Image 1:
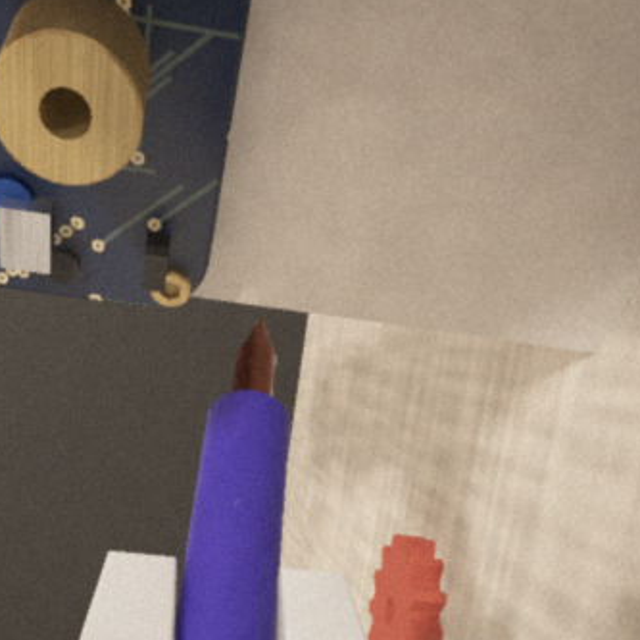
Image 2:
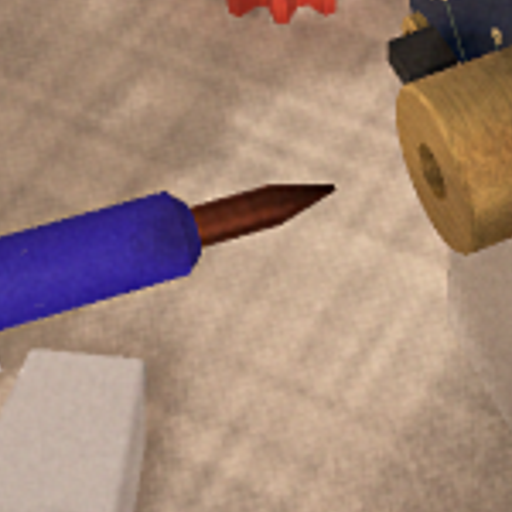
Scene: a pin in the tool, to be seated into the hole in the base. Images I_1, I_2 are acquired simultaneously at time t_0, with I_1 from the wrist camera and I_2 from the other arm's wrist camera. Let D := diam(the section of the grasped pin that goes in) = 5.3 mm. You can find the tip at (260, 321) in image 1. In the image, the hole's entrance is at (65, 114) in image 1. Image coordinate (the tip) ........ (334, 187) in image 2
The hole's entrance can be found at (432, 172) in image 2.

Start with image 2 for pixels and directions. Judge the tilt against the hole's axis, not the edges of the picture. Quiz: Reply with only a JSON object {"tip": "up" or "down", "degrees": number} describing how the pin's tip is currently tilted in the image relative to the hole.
{"tip": "down", "degrees": 4.5}
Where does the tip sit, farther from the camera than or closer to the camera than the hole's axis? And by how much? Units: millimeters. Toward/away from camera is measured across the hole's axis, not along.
Farther, 36.4 mm
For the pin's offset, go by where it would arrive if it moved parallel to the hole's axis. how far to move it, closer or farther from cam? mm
closer, 36.4 mm
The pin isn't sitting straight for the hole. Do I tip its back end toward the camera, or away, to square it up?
Away
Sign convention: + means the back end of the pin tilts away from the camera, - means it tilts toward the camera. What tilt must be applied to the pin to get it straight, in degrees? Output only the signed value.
+2.5
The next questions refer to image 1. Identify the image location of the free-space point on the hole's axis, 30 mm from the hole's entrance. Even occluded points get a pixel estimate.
(25, 256)
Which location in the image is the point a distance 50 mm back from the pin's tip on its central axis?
(226, 617)
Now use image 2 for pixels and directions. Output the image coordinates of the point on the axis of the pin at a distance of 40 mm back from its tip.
(14, 279)
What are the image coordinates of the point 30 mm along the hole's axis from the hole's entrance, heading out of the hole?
(150, 279)
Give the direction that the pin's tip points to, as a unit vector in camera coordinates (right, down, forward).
[0.91, -0.30, 0.29]
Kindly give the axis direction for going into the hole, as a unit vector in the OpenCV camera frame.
[0.90, -0.37, 0.24]
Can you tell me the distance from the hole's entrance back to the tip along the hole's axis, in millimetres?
2.1 mm
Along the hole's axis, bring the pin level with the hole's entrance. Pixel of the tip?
(350, 182)
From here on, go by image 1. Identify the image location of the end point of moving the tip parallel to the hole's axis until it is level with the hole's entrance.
(260, 312)
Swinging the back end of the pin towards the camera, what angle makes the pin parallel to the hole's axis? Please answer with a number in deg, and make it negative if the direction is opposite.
2.0
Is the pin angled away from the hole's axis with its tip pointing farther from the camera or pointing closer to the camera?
Closer
